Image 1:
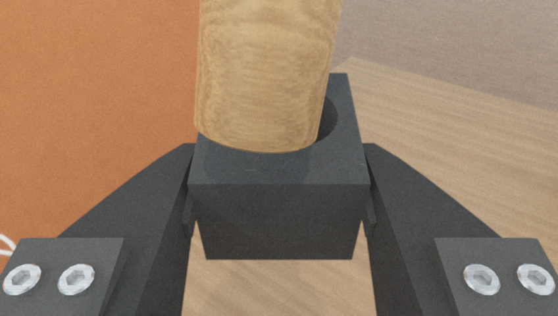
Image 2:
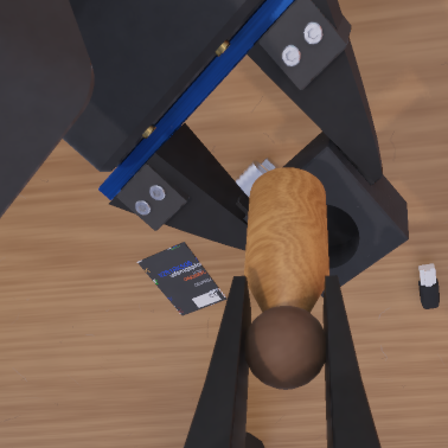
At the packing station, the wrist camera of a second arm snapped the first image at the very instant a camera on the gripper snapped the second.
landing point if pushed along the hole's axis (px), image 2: (294, 179)
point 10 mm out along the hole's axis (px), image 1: (289, 79)
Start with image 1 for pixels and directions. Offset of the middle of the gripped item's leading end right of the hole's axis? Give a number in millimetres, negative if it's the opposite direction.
-6.8
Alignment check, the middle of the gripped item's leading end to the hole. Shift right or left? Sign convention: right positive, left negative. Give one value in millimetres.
6.8
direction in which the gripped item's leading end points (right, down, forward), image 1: [-0.14, 0.90, 0.42]
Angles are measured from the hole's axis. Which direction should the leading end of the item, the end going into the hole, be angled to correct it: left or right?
right
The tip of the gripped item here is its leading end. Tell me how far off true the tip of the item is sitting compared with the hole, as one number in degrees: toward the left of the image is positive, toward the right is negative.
8°
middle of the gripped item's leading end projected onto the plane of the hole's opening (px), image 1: (258, 177)
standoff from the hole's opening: 13.6 mm
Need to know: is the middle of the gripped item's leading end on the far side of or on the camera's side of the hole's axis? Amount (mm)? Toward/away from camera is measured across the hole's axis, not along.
camera's side, 21.0 mm
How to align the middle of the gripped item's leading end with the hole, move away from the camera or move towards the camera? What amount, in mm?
away, 21.0 mm
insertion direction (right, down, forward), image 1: [0.00, 0.70, 0.71]
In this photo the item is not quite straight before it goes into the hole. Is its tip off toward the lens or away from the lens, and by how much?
Toward the lens, 20°
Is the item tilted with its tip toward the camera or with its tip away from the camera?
It's tilted 20° with its tip toward the camera.
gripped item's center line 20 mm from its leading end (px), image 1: (270, 14)
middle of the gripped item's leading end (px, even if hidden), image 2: (287, 196)
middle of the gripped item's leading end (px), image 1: (256, 128)
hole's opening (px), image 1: (288, 113)
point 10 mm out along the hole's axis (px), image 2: (320, 251)
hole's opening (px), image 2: (323, 237)
